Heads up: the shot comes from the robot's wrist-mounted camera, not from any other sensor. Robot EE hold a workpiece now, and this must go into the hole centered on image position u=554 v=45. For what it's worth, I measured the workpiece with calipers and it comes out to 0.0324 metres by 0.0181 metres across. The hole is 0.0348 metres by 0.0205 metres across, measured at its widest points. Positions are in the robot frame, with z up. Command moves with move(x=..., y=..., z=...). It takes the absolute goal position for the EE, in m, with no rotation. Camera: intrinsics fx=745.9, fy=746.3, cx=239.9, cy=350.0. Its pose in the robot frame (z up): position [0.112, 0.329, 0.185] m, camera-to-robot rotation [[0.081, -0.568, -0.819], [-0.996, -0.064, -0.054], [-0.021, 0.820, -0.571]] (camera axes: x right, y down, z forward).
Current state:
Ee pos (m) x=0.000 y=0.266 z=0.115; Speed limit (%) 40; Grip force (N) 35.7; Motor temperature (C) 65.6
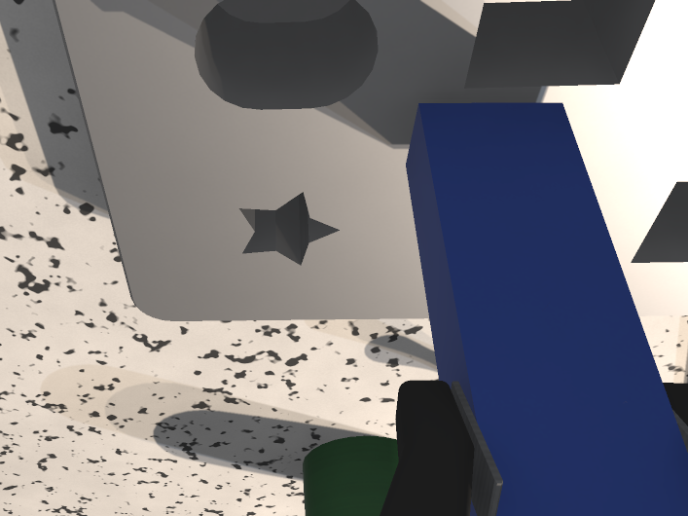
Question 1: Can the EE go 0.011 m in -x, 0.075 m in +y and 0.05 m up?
move(x=-0.011, y=0.341, z=0.165)
